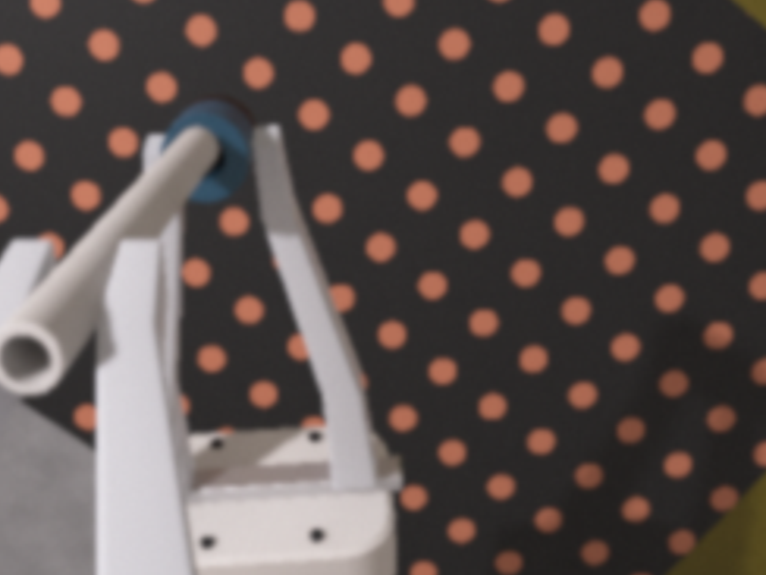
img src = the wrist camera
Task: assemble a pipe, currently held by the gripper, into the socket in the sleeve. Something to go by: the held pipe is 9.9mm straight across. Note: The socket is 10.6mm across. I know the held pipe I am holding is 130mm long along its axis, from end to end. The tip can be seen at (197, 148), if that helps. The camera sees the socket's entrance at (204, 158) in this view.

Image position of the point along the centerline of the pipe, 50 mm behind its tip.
(154, 200)
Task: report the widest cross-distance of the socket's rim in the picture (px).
44 px
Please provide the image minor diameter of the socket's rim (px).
42 px
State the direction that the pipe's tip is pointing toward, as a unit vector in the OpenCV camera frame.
[0.07, -0.32, 0.95]
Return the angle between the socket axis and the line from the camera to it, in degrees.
13°
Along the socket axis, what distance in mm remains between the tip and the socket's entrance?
Unclear from nearly end-on: roughly 0 to 12 mm. A look from the side would help.
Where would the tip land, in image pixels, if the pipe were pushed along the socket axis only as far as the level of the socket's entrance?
(198, 145)
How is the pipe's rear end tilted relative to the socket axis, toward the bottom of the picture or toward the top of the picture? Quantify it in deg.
Down, 1°
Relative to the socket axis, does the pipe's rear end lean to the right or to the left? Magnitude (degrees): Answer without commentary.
Left, 3°
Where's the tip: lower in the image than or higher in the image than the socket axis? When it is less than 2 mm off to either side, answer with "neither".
Higher
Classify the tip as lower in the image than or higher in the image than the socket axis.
Higher
